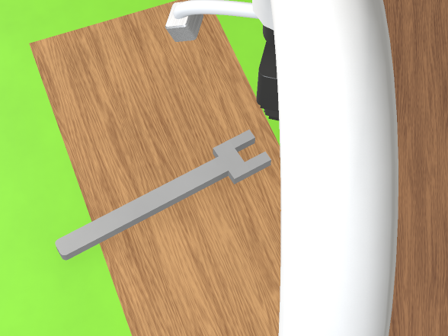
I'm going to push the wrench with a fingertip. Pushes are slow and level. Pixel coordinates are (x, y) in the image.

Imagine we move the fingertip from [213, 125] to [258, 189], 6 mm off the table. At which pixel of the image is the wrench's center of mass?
[172, 192]

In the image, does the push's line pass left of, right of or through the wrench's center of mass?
Right of it

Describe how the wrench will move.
It slides, and turns clockwise by about 30° (seen from above).
